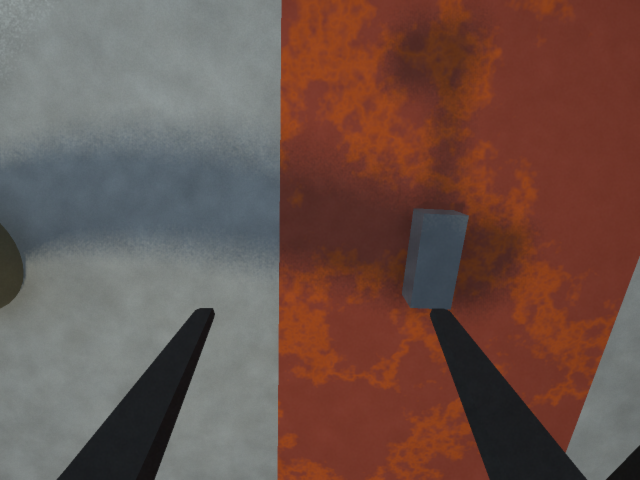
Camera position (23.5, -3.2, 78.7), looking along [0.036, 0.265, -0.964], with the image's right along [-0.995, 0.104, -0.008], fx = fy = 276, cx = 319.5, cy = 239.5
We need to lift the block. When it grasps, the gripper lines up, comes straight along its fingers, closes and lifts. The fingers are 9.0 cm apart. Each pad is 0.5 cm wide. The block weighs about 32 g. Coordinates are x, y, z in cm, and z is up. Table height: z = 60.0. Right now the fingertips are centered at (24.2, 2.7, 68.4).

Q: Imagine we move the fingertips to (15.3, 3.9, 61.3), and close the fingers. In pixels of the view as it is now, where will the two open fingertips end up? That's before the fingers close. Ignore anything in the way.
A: (388, 260) and (525, 260)

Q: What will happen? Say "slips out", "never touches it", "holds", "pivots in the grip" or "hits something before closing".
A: holds

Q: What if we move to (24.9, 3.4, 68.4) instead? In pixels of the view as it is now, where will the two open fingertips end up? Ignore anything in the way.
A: (201, 327) and (414, 328)

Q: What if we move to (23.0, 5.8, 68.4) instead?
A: (254, 370) and (457, 371)
